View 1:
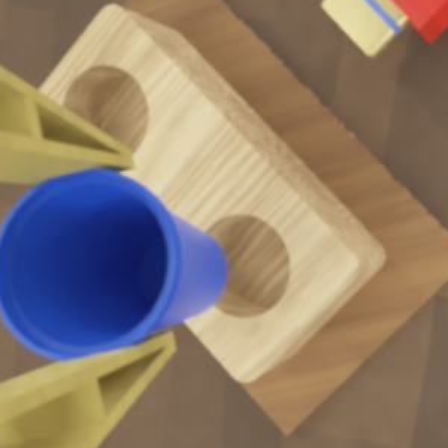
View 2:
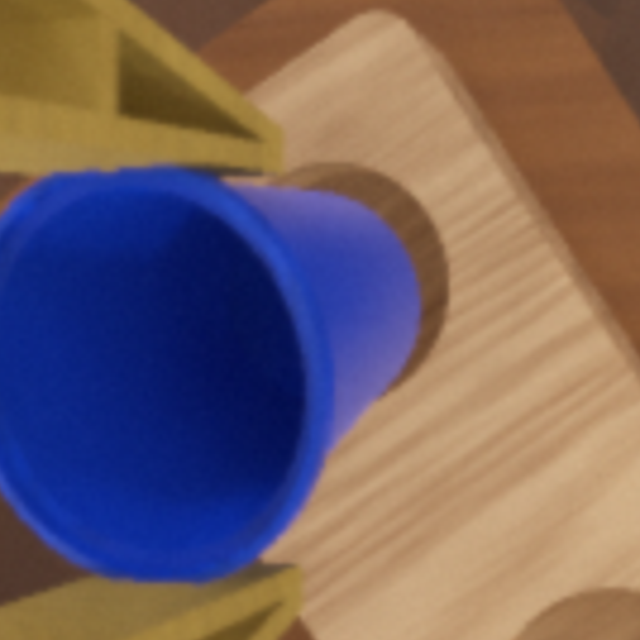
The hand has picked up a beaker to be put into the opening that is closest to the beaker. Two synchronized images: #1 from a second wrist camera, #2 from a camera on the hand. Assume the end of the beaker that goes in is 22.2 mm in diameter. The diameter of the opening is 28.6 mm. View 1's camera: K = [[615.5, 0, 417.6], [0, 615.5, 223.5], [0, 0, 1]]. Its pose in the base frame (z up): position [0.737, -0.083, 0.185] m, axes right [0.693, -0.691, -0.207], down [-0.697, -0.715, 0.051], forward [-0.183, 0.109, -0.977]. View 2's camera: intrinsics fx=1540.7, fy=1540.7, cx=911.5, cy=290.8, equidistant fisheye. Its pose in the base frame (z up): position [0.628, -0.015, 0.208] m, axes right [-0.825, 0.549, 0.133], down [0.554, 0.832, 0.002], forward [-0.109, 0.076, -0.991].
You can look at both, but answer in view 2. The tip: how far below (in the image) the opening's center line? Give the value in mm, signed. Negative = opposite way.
1.7
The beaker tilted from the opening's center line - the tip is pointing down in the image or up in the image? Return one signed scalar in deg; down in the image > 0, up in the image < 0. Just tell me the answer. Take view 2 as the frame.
-8
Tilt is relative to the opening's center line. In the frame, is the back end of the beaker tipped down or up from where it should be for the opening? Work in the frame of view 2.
down
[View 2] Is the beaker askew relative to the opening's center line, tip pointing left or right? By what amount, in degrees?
Right, 9 degrees
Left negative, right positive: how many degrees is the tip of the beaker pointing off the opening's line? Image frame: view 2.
9°
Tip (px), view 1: (182, 272)
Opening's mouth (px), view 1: (241, 266)
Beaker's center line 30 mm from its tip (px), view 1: (111, 266)
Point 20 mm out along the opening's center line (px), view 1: (201, 276)
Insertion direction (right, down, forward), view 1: [0.21, -0.05, 0.98]
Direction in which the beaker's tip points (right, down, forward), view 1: [0.08, 0.12, 0.99]
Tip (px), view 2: (319, 301)
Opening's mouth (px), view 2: (330, 285)
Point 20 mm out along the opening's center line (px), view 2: (284, 284)
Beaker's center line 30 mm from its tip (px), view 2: (182, 356)
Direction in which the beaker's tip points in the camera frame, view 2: [0.03, -0.15, 0.99]
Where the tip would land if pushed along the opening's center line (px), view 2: (364, 299)
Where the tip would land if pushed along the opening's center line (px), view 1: (227, 262)
